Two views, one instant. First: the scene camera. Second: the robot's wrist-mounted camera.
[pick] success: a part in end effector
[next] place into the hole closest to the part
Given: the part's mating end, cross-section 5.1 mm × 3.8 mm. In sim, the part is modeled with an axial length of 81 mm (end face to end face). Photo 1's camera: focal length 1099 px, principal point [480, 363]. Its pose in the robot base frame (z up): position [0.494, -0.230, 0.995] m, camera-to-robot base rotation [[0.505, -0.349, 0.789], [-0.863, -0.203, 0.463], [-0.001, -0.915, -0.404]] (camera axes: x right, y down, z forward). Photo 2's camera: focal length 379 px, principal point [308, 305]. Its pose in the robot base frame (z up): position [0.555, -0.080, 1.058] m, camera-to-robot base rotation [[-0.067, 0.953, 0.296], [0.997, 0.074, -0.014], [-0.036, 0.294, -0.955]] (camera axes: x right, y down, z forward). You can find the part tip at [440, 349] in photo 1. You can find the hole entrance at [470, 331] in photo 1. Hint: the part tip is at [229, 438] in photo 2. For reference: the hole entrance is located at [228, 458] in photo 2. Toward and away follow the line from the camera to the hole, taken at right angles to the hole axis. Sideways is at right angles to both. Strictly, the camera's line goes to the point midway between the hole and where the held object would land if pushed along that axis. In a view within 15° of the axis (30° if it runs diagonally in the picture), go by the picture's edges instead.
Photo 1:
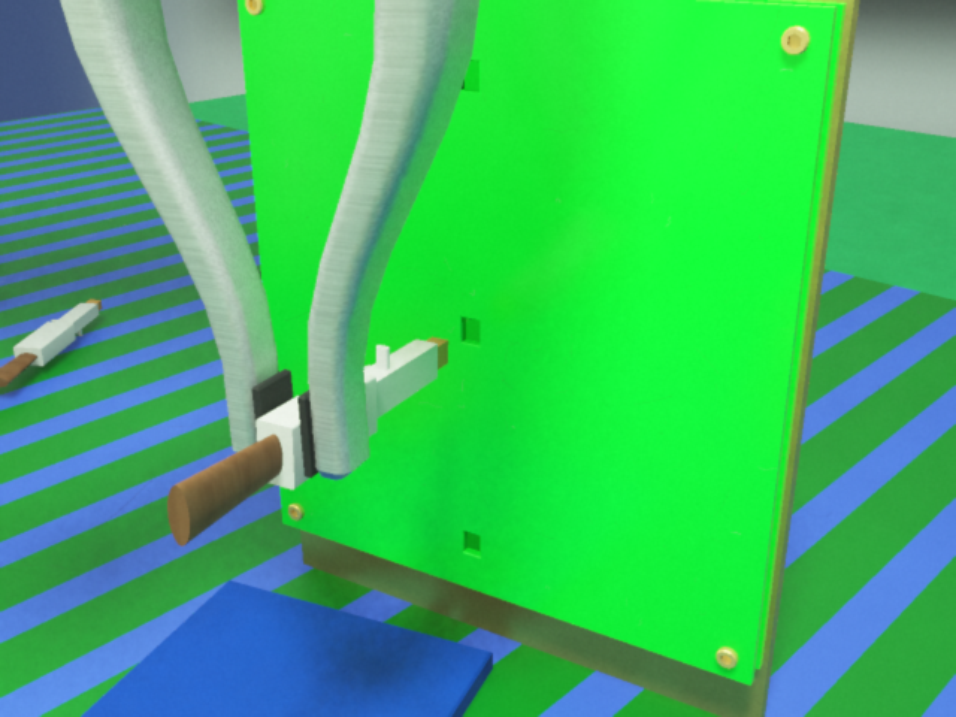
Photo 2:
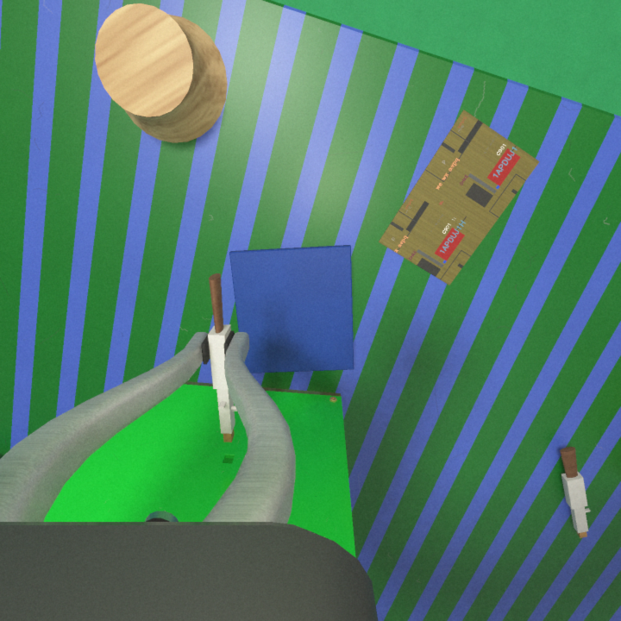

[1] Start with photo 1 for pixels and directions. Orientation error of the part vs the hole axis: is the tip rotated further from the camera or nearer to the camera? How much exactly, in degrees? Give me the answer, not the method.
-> 5 degrees further
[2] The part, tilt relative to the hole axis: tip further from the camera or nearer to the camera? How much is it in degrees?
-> 5 degrees further
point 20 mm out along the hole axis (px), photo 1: [419, 364]
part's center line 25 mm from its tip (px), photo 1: [377, 389]
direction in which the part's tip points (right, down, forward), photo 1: [0.45, -0.31, 0.84]
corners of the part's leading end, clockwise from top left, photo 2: [226, 435], [234, 435], [231, 442], [223, 442]
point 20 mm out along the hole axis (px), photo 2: [228, 423]
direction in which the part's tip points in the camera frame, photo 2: [0.00, 0.94, 0.34]
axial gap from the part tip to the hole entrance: 12 mm
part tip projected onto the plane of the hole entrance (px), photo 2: [229, 458]
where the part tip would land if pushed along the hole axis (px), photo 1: [469, 331]
